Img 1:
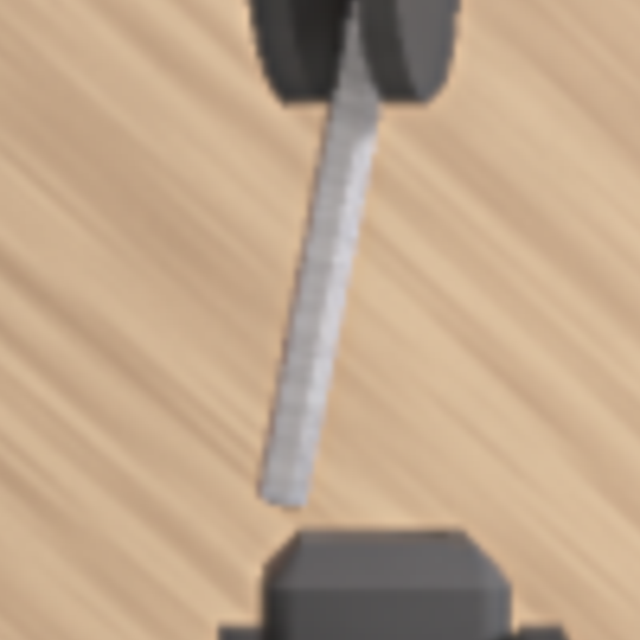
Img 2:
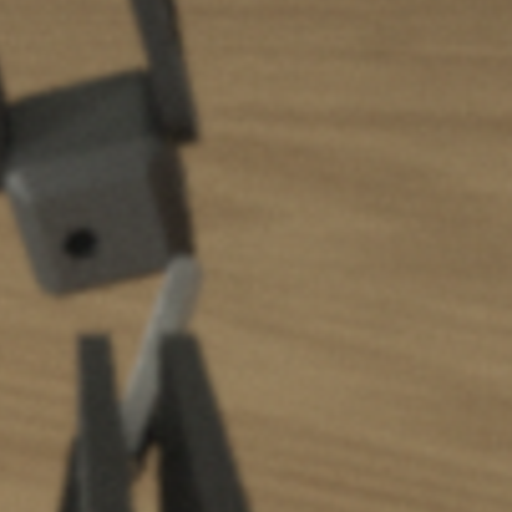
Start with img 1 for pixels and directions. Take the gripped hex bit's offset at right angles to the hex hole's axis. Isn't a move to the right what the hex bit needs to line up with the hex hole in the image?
Yes
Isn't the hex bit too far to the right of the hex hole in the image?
No
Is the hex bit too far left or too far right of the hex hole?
left
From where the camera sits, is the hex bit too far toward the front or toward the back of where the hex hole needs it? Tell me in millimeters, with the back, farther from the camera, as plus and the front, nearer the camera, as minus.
+4.1 mm
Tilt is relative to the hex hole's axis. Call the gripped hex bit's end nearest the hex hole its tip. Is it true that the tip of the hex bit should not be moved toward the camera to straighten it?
No
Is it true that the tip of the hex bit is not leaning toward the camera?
Yes
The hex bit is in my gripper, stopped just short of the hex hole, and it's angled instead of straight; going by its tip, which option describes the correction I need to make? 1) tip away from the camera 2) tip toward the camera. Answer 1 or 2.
2
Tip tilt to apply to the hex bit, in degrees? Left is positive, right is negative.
-10°
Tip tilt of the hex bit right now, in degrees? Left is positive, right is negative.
+10°
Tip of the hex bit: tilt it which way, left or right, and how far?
10° to the right
